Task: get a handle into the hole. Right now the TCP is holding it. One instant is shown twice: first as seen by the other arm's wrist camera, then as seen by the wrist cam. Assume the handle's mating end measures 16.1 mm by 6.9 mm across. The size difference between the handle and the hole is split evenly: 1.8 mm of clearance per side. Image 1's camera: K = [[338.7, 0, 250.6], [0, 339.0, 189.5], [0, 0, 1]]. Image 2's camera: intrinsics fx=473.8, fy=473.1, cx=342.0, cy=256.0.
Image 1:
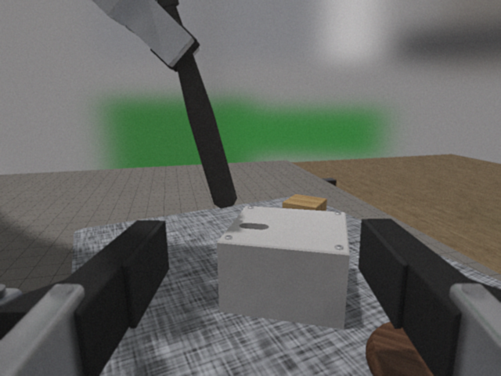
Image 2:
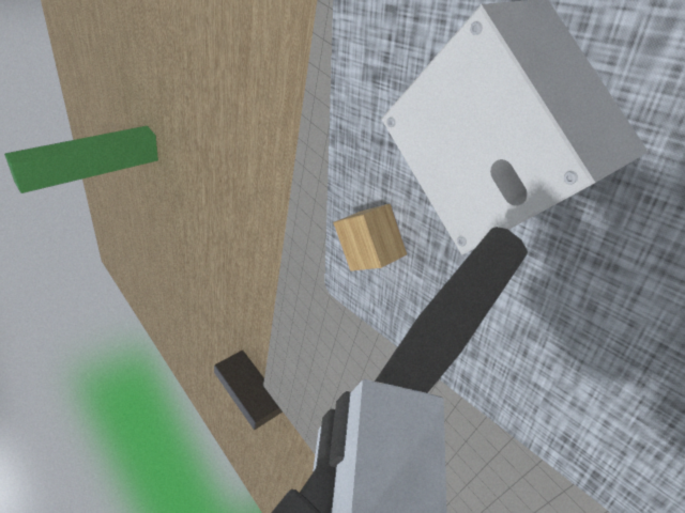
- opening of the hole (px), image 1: [254, 226]
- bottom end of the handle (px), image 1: [227, 206]
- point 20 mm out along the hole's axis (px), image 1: [253, 196]
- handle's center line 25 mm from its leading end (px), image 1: [216, 170]
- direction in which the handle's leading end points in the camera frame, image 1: [0.24, 0.92, 0.30]
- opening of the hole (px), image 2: [508, 182]
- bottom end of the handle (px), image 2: [511, 237]
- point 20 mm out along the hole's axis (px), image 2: [478, 197]
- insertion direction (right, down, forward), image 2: [0.75, -0.35, 0.56]
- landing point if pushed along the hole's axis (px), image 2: [527, 228]
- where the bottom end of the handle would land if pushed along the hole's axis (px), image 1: [227, 222]
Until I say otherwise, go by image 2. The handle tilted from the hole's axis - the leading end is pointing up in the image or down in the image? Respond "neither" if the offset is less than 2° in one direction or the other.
up
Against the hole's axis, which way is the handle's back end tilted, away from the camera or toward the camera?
toward
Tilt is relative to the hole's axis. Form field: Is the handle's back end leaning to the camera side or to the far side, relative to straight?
The back end leans 6° to the camera side.
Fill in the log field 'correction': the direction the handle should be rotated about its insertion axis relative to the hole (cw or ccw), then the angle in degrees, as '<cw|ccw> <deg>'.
cw 16
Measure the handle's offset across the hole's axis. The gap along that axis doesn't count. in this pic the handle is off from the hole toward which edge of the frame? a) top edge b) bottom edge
b
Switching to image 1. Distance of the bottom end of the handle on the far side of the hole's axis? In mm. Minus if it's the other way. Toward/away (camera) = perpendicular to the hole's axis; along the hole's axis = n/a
8.4
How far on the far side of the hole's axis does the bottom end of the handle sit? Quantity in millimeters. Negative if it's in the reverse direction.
8.4
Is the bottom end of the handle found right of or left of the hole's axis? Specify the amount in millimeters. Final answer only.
left, 17.4 mm
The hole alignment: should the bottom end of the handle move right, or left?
right
